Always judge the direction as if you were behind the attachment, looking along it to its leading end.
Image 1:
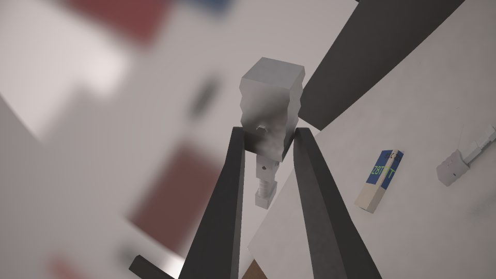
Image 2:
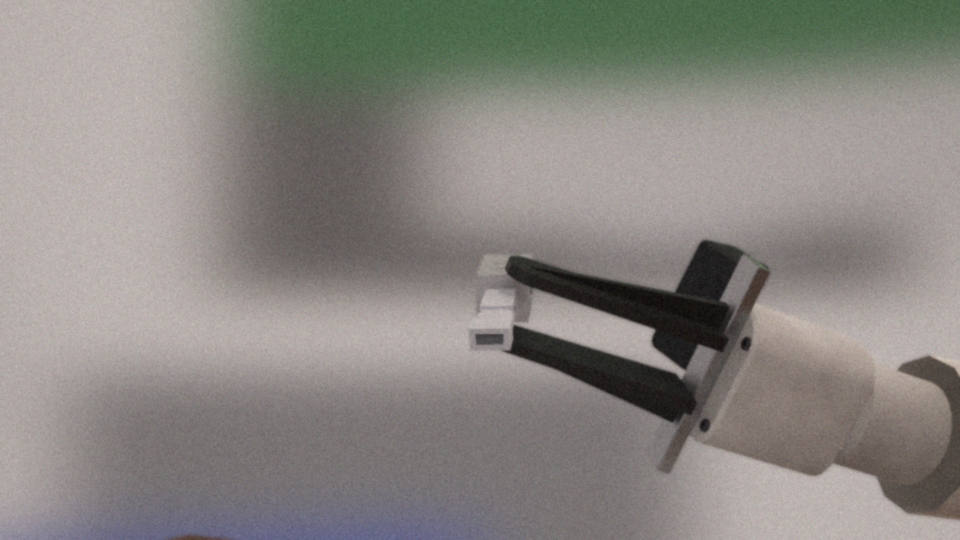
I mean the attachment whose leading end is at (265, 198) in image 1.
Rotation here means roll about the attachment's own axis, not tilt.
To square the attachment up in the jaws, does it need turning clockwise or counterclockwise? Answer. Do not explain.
Counterclockwise

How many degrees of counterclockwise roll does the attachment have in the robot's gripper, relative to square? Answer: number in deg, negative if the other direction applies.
-24
